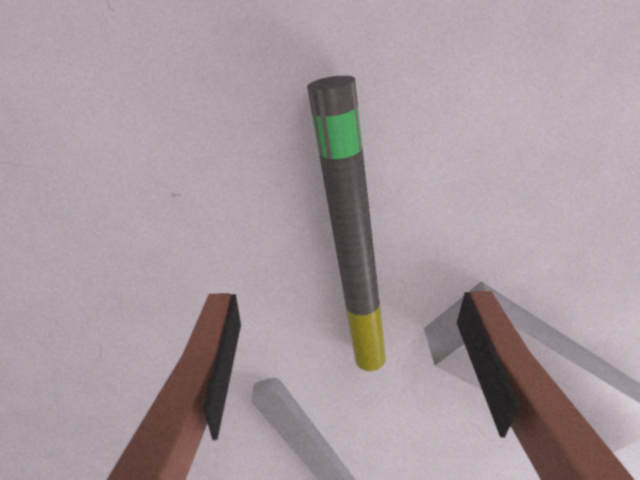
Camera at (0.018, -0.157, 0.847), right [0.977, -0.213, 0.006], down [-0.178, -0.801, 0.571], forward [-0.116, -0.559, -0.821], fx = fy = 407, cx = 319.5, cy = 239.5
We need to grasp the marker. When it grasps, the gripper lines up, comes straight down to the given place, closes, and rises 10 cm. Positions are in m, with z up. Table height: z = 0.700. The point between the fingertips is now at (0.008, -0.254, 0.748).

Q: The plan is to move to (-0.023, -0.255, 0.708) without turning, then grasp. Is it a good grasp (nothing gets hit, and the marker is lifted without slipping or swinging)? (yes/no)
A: no
